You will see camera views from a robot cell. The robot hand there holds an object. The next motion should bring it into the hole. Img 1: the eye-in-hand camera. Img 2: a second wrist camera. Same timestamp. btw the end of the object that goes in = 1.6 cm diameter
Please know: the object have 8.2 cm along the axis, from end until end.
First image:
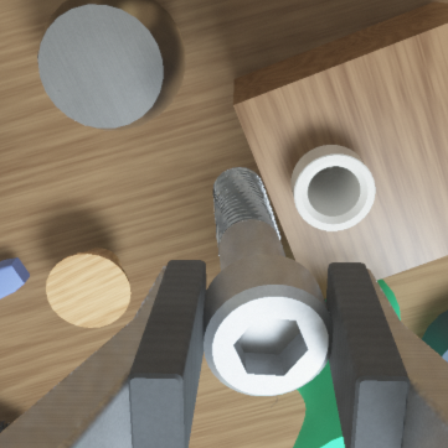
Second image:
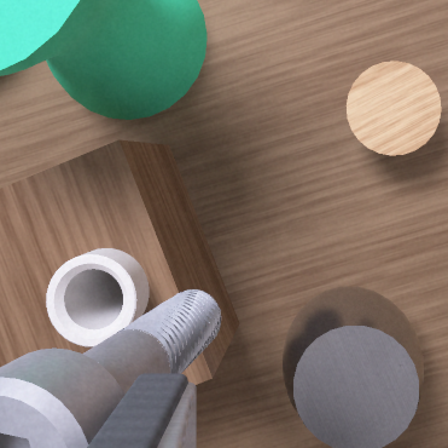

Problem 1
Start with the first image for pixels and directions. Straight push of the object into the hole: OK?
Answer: No. Tilt the object's tail end 4° to the left and 3° toward the viewer, pivoting on its tip. Shift the object 29.5 mm to the right and 10.5 mm away from the viewer. Then guide it straight in.
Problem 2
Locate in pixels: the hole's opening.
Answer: (334, 193)
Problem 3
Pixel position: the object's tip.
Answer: (237, 190)
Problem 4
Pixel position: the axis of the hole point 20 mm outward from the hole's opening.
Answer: (345, 216)
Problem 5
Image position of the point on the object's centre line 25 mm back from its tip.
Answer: (244, 222)
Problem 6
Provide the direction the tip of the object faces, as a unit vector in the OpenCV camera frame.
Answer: [-0.13, -0.36, 0.92]
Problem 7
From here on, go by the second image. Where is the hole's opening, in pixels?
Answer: (90, 301)
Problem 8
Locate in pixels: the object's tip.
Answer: (194, 317)
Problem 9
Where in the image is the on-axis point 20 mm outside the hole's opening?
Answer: (56, 321)
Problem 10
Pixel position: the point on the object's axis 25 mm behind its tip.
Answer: (161, 345)
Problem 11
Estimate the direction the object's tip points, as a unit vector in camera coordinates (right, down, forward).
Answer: [0.11, 0.05, 0.99]
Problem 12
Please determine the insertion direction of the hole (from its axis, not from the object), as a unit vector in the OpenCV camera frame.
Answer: [0.04, 0.02, 1.00]
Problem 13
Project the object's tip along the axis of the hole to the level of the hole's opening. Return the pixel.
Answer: (198, 311)
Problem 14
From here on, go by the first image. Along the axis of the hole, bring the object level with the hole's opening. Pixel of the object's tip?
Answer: (237, 184)
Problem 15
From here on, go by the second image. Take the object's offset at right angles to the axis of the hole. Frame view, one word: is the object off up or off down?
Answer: down
